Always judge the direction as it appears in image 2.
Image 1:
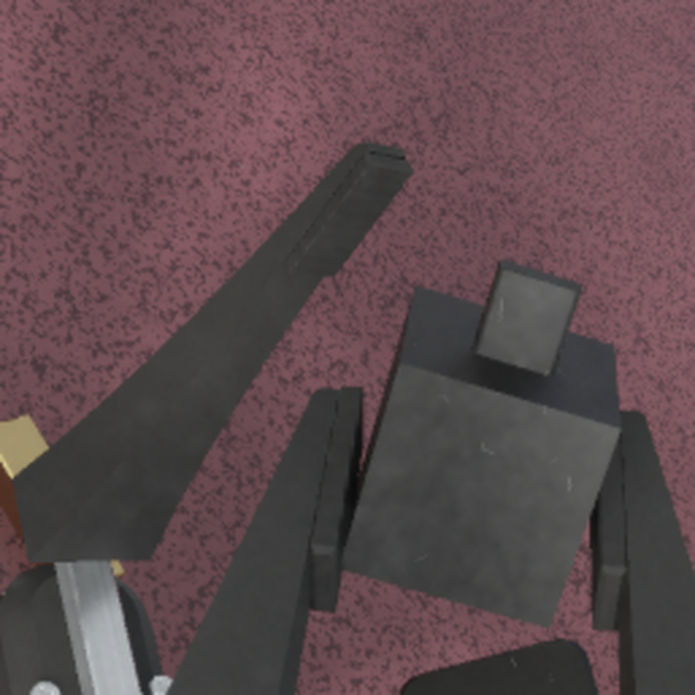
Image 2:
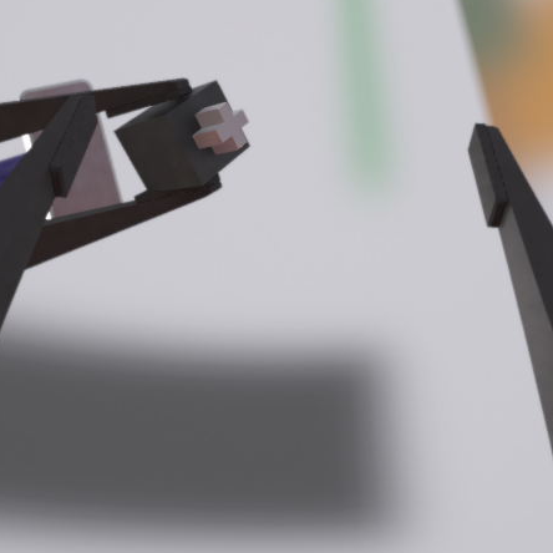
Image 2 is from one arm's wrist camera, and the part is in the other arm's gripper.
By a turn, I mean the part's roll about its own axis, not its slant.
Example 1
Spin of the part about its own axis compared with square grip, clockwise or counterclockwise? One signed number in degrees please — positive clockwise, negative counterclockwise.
-13
